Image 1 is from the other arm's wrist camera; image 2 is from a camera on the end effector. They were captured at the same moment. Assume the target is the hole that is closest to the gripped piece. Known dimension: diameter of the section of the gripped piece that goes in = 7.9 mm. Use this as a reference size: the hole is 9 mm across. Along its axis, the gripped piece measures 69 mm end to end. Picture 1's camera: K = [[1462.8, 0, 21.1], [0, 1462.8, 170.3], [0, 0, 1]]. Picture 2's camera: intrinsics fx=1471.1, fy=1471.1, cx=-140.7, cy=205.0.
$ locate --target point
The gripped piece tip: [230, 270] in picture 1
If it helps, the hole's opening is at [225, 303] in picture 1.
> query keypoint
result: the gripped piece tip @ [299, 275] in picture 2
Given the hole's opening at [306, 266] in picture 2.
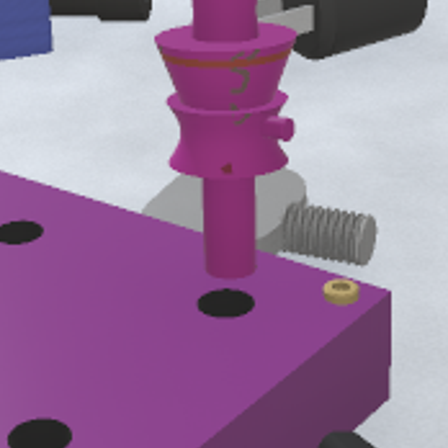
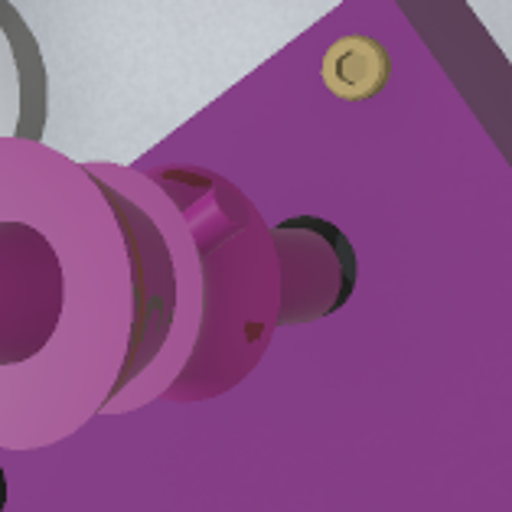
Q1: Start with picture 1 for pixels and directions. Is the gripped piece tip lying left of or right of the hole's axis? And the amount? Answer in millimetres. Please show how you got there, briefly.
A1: Tip at [230, 270], hole at [225, 303]
Gap along the axis ≈ 7.1 mm
Pushed straight in, it lands at [232, 310]
Its miss has a component of 6.2 px right
Scale that way ≈ 6.56 px/mm
Offset = 6.2 / 6.56 = 0.9 mm
Final answer: Right, 0.9 mm

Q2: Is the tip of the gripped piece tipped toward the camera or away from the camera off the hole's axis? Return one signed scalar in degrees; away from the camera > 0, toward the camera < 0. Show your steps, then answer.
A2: If it were straight, the gripped piece would be seen about 61° from end-on
It's seen about 69° from end-on
Its back end leans 69 - 61 = 8° away from the camera, so its tip points toward the camera
Final answer: -8

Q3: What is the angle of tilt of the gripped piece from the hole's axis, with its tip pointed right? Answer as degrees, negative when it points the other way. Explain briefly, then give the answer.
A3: Tip at [230, 270]
30 mm back along its center line: [226, 76]
If it were straight, that would be at [223, 85]
The difference has a component of 2.9 px right
At about 7.02 px/mm, that's 2.9 / 7.02 = 0.4 mm
Its back end leans asin(0.4 / 30) = 1° that way, so its tip points left
Final answer: -1
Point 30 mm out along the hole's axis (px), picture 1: [218, 125]
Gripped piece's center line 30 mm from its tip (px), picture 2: [65, 289]
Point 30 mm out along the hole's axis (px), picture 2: [132, 306]
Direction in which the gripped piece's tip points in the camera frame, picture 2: [0.74, 0.00, 0.68]
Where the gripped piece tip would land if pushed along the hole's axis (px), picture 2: [334, 267]

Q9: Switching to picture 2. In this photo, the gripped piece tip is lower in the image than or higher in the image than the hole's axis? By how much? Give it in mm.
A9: Lower, 0.5 mm

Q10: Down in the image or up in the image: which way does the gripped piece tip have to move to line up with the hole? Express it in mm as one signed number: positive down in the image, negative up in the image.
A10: -0.5

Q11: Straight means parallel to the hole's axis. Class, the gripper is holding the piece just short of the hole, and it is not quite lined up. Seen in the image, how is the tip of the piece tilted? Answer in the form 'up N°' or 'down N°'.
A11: down 5°

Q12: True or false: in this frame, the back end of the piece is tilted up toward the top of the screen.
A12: True
